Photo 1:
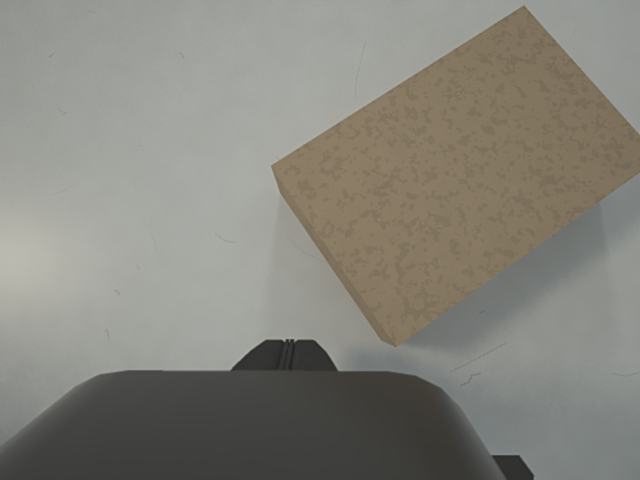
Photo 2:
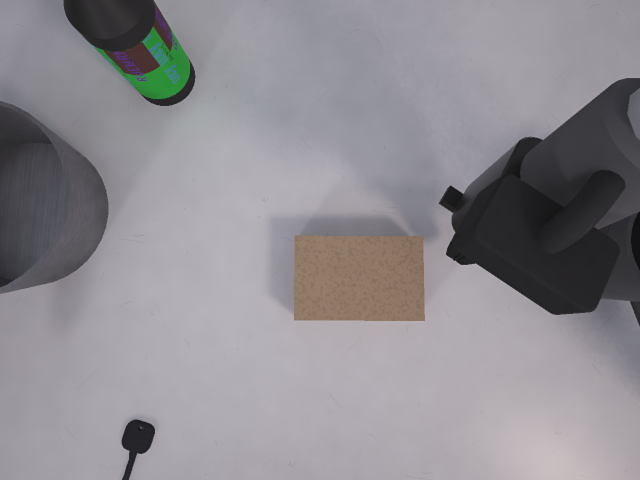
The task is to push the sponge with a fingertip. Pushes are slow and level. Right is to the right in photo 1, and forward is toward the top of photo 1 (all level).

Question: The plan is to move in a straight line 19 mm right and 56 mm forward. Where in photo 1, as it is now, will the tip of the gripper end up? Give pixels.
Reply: [346, 192]

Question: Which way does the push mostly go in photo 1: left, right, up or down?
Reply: up

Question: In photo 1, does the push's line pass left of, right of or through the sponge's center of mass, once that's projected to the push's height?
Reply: Left of it

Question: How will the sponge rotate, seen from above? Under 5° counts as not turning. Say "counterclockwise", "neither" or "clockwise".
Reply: clockwise

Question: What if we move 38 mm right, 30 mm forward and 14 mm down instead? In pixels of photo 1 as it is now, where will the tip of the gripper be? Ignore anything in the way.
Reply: [398, 272]

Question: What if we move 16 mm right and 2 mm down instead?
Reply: [340, 362]

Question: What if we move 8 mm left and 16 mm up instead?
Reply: [255, 369]

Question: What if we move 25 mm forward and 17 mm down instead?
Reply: [294, 286]

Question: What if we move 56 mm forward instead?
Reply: [292, 192]

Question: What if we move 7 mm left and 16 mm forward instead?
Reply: [270, 310]

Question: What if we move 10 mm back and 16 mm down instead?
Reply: [294, 387]

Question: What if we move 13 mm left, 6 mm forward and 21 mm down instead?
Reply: [260, 339]
